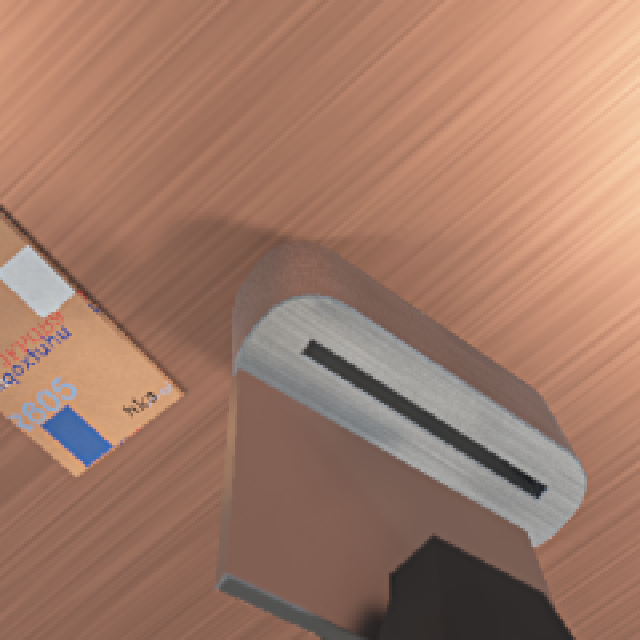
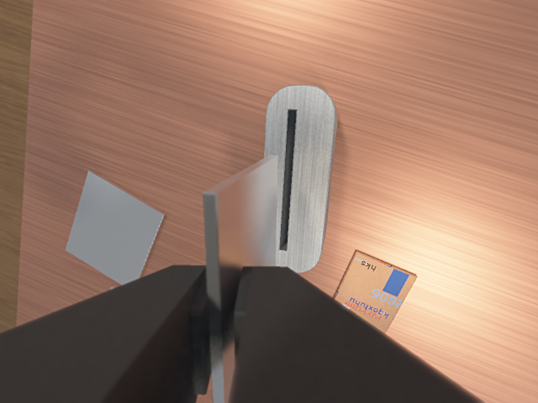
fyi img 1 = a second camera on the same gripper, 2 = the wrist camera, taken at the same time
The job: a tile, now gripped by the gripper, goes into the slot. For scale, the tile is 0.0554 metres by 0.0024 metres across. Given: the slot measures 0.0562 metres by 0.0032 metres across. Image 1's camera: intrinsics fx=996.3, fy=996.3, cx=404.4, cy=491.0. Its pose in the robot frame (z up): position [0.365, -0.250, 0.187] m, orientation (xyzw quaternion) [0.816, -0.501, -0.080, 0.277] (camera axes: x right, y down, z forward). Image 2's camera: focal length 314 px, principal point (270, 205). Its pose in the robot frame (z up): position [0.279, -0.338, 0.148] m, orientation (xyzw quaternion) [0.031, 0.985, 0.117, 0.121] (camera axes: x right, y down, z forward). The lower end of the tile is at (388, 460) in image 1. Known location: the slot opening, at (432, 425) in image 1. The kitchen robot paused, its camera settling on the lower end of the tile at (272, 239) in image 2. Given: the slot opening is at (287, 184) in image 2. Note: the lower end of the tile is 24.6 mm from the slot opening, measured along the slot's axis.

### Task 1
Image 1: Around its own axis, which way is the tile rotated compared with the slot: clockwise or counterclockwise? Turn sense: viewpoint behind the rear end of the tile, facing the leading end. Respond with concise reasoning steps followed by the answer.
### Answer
Across its leading end, its midline runs from (235, 373) to (522, 535)
Matched to the slot, that would run from (238, 369) to (518, 538)
So it's rolled about 2° counterclockwise
Answer: Counterclockwise
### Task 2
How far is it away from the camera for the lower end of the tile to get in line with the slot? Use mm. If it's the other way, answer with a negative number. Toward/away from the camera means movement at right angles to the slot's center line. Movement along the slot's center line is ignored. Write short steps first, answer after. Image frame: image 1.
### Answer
Image 1: leading end at (388, 460), slot at (432, 425)
Image 2: leading end at (272, 239), slot at (287, 184)
Let g be the gap along the axis, d the offset away from image 1's camera, and s the offset to the right in image 1
s ≈ -8.9 mm
In image 1 it looks 2.8 mm out along the axis: 0.51 g + 0.86 d + 0.04 s = 2.8
In image 2 it looks 16.0 mm out along the axis: 0.25 g - 0.97 d + 0.07 s = 16.0
Solving: g = 24.5 mm, d = -10.8 mm
Answer: 10.8
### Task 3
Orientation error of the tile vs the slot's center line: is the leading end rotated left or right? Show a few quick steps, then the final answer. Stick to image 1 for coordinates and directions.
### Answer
Leading end at (388, 460)
20 mm back along its center line: (402, 532)
If it were straight, that would be at (407, 531)
The difference has a component of 4.9 px left
At about 7.09 px/mm, that's 4.9 / 7.09 = 0.7 mm
Its rear end leans asin(0.7 / 20) = 2° that way, so its leading end points right
Answer: Right
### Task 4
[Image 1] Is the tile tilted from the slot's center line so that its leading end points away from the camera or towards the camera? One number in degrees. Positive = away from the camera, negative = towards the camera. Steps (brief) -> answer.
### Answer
If it were straight, the tile would be seen about 32° from end-on
It's seen about 31° from end-on
Its rear end leans 32 - 31 = 1° towards the camera, so its leading end points away from the camera
Answer: 1
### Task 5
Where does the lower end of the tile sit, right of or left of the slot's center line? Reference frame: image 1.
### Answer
Left
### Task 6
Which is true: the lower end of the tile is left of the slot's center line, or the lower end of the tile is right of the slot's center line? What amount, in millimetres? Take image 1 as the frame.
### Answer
Left, 8.9 mm
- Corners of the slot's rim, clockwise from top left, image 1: (312, 340), (548, 488), (537, 500), (301, 354)
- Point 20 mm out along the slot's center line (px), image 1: (452, 482)
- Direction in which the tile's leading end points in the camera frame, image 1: [-0.11, -0.53, 0.84]
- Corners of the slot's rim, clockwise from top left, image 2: (288, 109), (296, 110), (286, 251), (279, 250)
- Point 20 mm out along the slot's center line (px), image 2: (276, 195)
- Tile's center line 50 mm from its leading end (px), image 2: (215, 342)
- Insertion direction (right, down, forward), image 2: [0.23, -0.24, 0.94]
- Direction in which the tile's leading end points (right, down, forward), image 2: [0.21, -0.27, 0.94]
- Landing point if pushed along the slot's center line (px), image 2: (286, 218)
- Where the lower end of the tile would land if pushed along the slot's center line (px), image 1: (370, 390)
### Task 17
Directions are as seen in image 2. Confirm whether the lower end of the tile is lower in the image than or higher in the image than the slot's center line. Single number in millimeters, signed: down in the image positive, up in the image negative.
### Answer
14.0
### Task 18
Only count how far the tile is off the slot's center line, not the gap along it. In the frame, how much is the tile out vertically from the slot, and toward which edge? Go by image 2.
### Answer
14.0 mm, toward the bottom edge
